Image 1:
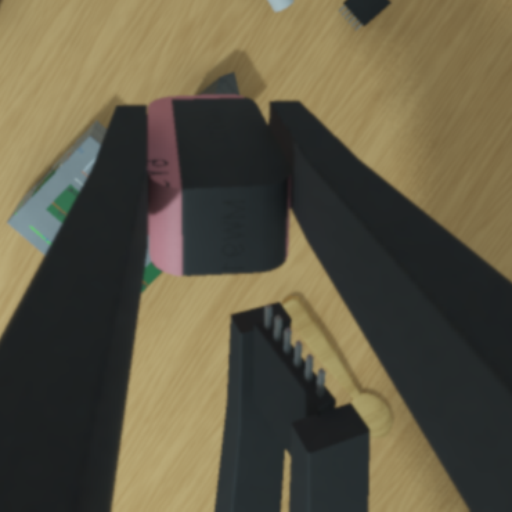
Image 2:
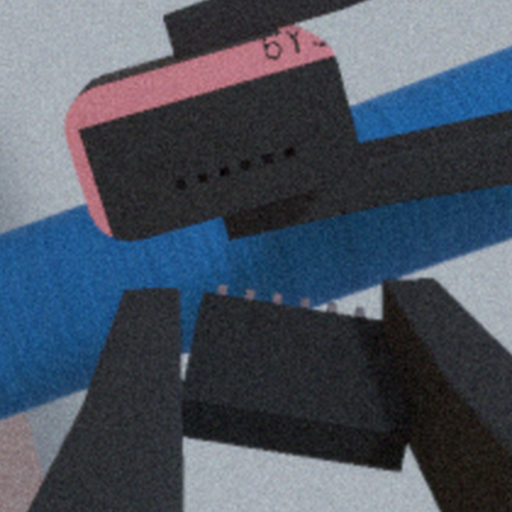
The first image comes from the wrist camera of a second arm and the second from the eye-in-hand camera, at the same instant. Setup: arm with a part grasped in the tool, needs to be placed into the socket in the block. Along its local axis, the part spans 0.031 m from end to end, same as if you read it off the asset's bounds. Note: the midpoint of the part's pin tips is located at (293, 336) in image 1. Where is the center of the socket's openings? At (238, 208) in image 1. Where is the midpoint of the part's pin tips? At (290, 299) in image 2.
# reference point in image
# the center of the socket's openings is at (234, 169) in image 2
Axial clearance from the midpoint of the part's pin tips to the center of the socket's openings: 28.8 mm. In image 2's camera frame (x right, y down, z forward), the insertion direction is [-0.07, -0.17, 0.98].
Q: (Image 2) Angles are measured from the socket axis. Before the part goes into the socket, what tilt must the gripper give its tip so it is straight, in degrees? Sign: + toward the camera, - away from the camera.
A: -2°
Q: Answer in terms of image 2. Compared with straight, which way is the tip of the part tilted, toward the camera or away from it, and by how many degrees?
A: Toward the camera, 2°
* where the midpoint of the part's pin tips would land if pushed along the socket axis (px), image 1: (298, 212)
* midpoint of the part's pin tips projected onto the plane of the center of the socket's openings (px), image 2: (269, 234)
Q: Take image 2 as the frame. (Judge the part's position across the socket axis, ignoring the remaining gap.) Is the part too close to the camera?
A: No.
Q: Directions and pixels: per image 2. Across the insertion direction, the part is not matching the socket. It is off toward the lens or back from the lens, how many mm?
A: Back from the lens, 11.7 mm.
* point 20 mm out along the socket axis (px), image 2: (243, 202)
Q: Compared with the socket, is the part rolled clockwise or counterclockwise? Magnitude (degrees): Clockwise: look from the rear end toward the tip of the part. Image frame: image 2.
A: 24° clockwise
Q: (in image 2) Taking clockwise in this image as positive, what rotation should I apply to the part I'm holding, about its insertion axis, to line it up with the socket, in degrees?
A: -24°
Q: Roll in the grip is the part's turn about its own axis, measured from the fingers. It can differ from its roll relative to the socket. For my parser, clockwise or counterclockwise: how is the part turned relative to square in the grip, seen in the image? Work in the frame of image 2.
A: clockwise
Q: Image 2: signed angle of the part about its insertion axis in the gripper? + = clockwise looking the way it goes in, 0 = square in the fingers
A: +9°
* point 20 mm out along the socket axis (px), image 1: (237, 294)
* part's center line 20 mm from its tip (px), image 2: (291, 377)
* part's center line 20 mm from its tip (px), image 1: (290, 403)
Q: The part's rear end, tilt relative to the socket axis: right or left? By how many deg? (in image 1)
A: 0°
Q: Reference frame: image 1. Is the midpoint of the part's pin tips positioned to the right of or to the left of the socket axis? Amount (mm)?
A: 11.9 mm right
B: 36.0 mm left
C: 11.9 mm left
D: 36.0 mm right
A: A
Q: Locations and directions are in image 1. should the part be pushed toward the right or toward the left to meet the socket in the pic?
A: toward the left
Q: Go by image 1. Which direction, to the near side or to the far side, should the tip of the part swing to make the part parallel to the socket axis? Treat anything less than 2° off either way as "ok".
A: far side
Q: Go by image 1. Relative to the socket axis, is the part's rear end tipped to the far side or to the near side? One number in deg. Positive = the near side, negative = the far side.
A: -8
